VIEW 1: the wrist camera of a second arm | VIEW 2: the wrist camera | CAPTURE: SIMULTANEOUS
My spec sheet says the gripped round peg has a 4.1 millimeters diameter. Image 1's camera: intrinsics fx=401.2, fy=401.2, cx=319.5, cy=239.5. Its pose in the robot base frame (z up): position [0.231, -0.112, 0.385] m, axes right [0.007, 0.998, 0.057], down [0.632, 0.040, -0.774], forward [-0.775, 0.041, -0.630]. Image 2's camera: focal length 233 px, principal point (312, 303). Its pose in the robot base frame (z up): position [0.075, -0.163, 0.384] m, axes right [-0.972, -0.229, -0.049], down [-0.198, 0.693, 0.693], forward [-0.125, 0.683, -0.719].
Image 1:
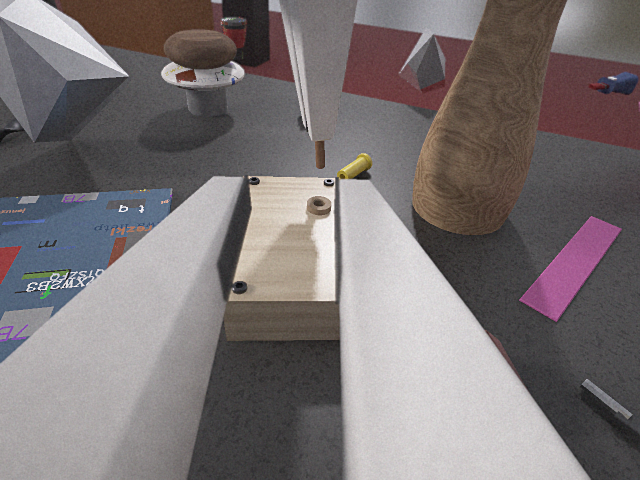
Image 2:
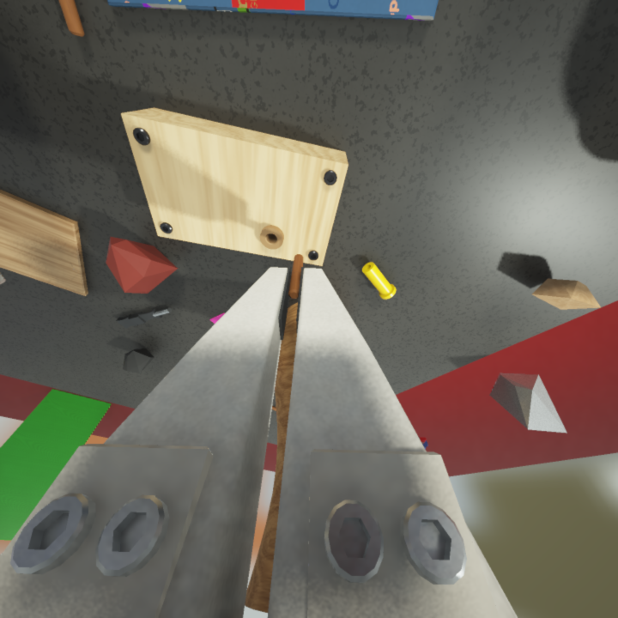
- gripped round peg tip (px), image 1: (320, 167)
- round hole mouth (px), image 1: (319, 202)
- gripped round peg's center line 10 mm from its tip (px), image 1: (319, 146)
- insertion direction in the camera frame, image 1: [-0.06, 0.77, 0.63]
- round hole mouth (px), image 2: (271, 239)
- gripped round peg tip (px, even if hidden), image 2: (298, 257)
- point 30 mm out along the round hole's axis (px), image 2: (257, 279)
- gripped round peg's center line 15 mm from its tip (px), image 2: (296, 276)
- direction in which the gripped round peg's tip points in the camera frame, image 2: [0.02, -0.63, 0.78]
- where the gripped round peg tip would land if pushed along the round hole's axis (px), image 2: (300, 246)
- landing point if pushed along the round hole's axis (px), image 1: (319, 186)
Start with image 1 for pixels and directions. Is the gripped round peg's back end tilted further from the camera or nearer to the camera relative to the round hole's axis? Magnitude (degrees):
0°
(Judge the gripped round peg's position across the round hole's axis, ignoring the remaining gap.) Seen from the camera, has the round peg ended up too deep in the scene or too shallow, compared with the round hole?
Too deep
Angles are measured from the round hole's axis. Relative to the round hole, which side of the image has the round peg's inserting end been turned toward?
Right
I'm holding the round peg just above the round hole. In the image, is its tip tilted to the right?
Yes
